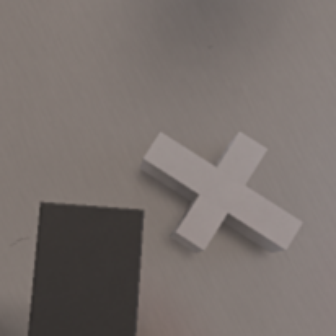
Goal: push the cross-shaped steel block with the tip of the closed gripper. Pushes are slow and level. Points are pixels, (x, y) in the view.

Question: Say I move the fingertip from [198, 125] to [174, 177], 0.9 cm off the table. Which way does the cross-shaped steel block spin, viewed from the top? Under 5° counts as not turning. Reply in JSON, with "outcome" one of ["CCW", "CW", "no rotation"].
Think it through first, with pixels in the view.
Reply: In the view, it goes mostly down.
The center of mass is at [217, 194].
The push's line passes left of the center of mass.
Pushing down, left of the center of mass, turns it counterclockwise.
Answer: {"outcome": "CCW"}
